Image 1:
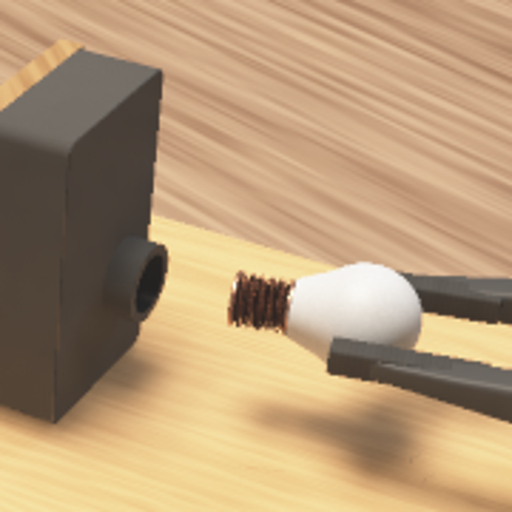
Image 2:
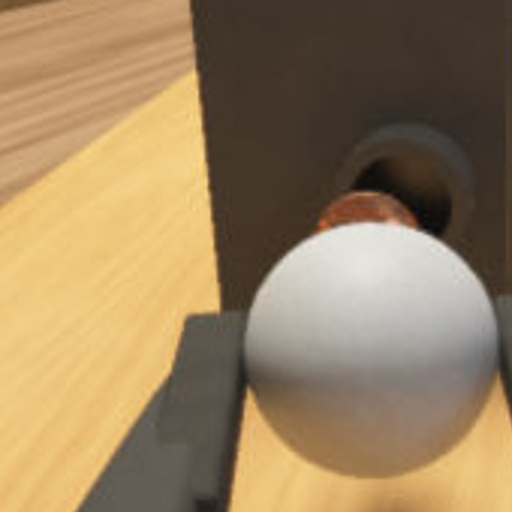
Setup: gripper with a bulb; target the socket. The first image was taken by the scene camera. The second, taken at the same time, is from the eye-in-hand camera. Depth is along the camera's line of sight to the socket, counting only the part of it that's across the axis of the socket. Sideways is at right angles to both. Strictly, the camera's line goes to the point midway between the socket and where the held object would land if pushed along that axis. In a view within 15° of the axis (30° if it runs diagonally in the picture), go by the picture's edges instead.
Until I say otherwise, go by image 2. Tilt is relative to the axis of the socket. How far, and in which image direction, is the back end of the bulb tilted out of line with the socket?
12° to the right
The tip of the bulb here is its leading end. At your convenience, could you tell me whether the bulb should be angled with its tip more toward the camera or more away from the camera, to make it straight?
Toward
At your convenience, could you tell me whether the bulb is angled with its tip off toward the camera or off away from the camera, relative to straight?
Away
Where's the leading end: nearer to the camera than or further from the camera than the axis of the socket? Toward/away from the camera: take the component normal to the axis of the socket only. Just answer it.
nearer
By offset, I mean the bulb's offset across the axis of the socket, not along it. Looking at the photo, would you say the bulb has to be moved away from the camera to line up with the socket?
Yes
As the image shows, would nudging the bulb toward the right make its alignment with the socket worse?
No
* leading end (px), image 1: [232, 298]
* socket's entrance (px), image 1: [149, 283]
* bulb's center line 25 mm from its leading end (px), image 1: [320, 313]
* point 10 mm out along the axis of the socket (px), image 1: [180, 293]
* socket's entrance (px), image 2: [400, 205]
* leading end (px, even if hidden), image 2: [366, 240]
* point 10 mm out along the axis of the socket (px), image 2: [388, 226]
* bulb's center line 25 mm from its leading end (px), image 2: [370, 310]
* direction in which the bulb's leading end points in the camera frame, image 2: [-0.05, -0.35, 0.93]
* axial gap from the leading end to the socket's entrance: 26 mm
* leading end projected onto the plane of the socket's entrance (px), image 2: [399, 185]
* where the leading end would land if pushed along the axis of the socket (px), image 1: [150, 273]
